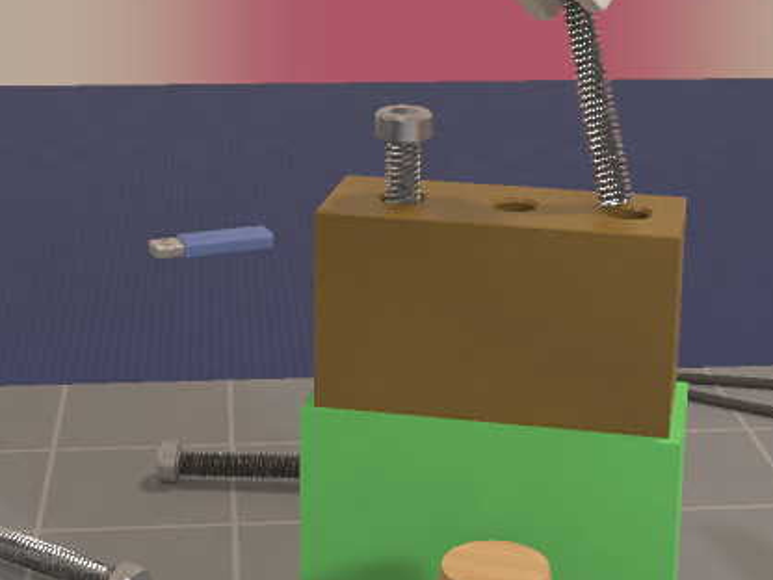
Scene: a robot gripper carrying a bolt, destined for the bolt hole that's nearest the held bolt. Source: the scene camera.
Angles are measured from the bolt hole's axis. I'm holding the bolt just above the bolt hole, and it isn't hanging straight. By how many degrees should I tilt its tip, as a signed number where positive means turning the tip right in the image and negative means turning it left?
-14°
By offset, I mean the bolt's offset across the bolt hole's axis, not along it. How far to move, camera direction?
3 mm toward the camera.
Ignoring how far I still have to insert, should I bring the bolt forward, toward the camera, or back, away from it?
I should bring it forward.
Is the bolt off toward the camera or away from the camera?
away from the camera
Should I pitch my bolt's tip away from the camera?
Yes.
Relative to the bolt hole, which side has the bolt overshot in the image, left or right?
Left
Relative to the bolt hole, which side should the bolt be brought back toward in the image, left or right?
Right
